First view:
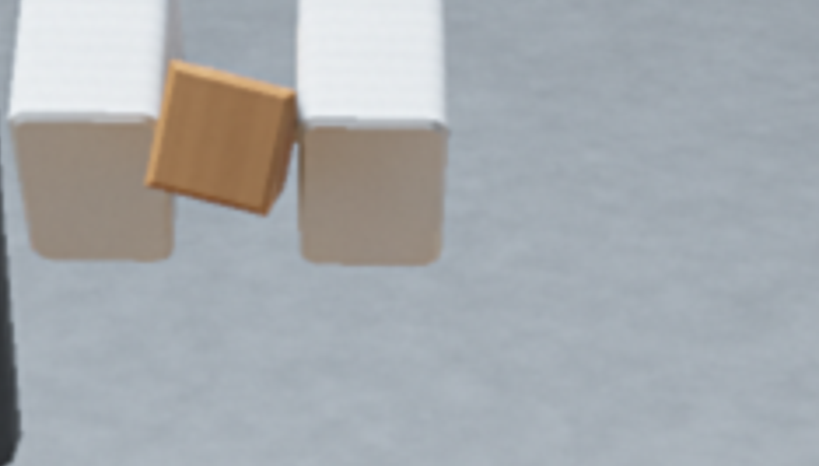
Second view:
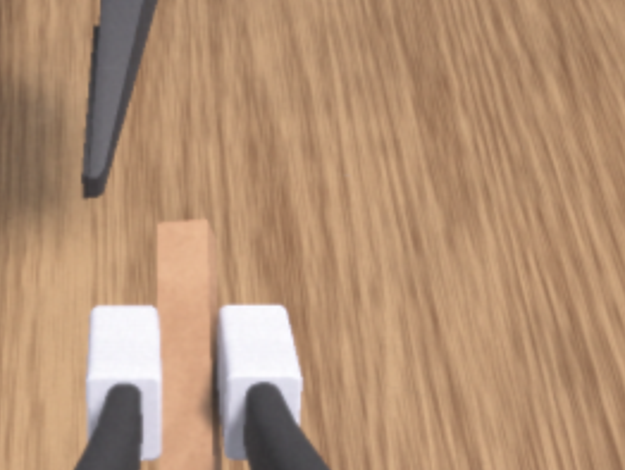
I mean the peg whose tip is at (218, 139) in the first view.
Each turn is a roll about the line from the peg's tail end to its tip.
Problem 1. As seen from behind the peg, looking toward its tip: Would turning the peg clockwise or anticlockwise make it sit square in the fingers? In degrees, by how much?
13° clockwise
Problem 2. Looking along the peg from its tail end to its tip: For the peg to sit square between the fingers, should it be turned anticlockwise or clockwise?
Clockwise
